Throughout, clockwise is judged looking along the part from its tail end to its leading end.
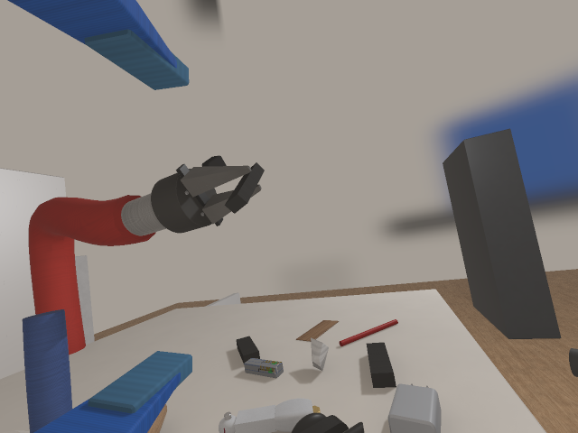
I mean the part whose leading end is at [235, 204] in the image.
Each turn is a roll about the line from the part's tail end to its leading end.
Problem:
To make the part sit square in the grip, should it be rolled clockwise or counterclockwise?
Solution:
counterclockwise
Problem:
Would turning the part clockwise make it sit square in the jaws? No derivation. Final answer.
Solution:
no
